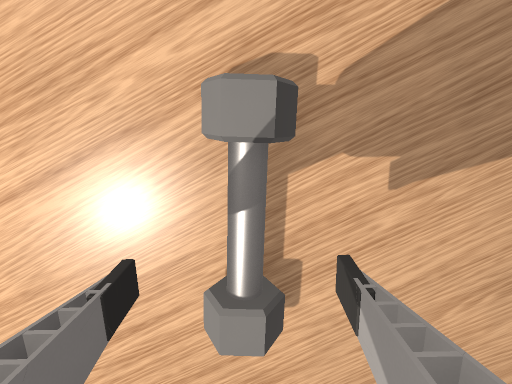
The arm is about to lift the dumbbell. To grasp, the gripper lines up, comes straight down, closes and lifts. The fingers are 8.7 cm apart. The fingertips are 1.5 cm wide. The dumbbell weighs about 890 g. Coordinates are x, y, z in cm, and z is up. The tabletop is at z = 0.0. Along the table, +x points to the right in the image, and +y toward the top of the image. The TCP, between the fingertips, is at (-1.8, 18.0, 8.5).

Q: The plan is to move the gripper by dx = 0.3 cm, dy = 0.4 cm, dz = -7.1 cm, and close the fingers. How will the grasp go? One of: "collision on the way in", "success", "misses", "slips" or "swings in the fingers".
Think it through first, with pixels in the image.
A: Open fingertips: (182, 216) and (312, 213)
Their height above the table: 1.4 cm
Way in: clear.
The fingers overlap it by 2.2 cm from their tips.
Width at the pads: 2.4 cm
Once gripped, the pads press on it head-on.
Weight: about 890 g
Center of mass: (246, 219), 0.0 cm horizontally from the middle of where it's gripped
The pads can hold that.
Answer: success

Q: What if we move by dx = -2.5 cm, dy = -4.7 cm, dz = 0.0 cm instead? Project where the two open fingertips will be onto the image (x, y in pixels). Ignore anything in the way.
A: (93, 366) and (276, 363)

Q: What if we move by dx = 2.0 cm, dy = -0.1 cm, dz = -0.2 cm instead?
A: (185, 277) and (379, 273)

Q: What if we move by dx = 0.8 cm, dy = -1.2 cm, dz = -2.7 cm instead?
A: (174, 271) and (336, 268)

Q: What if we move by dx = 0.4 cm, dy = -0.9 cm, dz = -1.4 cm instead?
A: (158, 280) and (335, 276)
